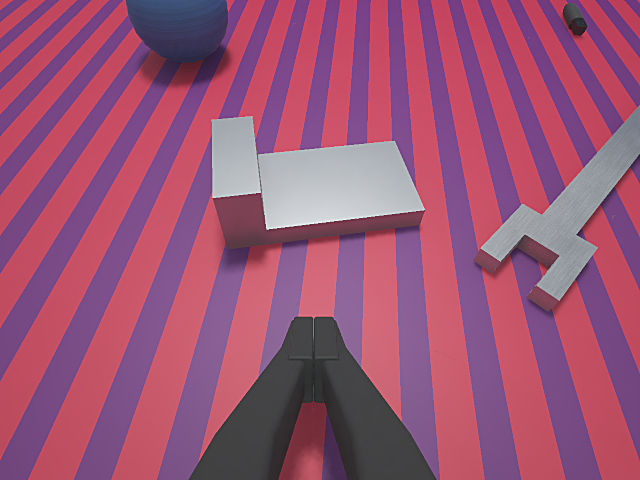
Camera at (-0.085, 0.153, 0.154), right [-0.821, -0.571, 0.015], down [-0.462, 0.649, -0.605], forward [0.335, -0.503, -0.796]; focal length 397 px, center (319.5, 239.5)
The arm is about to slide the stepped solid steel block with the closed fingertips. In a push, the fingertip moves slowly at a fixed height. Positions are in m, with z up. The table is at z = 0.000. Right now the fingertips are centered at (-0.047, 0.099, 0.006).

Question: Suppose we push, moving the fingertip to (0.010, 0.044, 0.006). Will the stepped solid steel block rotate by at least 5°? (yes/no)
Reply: yes
